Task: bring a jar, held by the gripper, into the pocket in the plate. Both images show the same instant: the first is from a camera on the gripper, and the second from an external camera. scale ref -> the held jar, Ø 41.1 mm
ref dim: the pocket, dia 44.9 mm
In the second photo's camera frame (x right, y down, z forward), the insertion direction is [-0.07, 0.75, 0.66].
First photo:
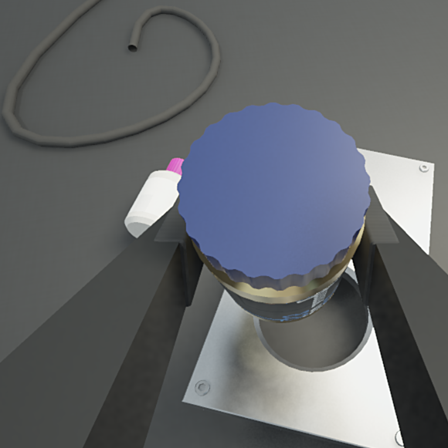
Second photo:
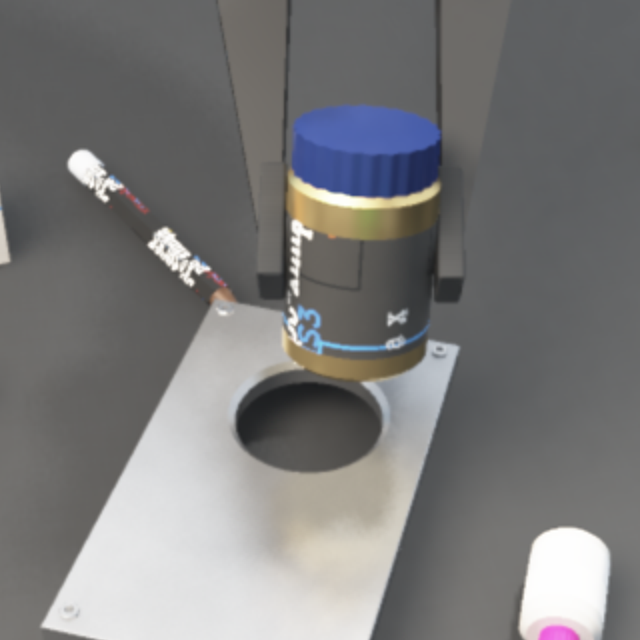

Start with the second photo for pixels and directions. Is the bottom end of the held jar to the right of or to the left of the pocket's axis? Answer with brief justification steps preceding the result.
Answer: Lower end at [354, 350], pocket at [309, 413]
Gap along the axis ≈ 30.4 mm
Pushed straight in, it lands at [351, 425]
Its miss has a component of 42.2 px to the right
Scale that way ≈ 3.33 px/mm
Offset = 42.2 / 3.33 = 12.7 mm
Answer: Right
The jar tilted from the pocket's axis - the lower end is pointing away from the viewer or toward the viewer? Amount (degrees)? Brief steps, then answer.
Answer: If it were straight, the jar would be seen about 48° from end-on
It's seen about 62° from end-on
Its top leans 62 - 48 = 14° away from the viewer, so its lower end points toward the viewer
Answer: Toward, 14°
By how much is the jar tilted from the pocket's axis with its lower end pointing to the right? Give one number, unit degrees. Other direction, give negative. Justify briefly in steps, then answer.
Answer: Lower end at [354, 350]
50 mm back along its center line: [364, 186]
If it were straight, that would be at [360, 208]
The difference has a component of 3.8 px to the right
At about 3.77 px/mm, that's 3.8 / 3.77 = 1.0 mm
Its top leans asin(1.0 / 50) = 1° that way, so its lower end points to the left
Answer: -1
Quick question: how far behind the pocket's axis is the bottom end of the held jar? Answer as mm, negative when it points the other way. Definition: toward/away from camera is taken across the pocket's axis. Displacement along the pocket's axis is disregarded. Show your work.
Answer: The second photo: lower end at [354, 350], pocket at [309, 413]
The first photo: lower end at [282, 262], pocket at [314, 308]
Let g be the gap along the axis, d the offset away from the second photo's camera, and s the offset to the right in the second photo
s ≈ 12.7 mm
In the second photo it looks 18.2 mm out along the axis: 0.71 g + 0.7 d - 0.01 s = 18.2
In the first photo it looks 13.5 mm out along the axis: 0.38 g - 0.91 d - 0.17 s = 13.5
Solving: g = 30.3 mm, d = -4.6 mm
Answer: -4.6
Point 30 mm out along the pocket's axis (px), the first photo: [319, 275]
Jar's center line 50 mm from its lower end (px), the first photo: [278, 211]
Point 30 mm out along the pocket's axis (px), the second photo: [310, 339]
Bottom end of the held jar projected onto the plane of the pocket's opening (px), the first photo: [282, 297]
